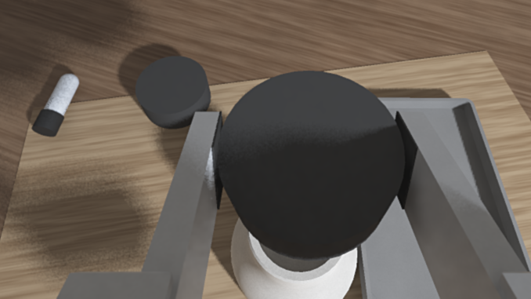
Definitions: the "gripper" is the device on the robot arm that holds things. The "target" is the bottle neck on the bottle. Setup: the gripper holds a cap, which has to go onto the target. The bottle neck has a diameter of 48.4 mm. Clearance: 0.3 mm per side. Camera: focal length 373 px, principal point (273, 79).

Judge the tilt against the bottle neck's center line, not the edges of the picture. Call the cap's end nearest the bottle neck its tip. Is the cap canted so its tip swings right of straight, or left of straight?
Right
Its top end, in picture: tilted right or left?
left
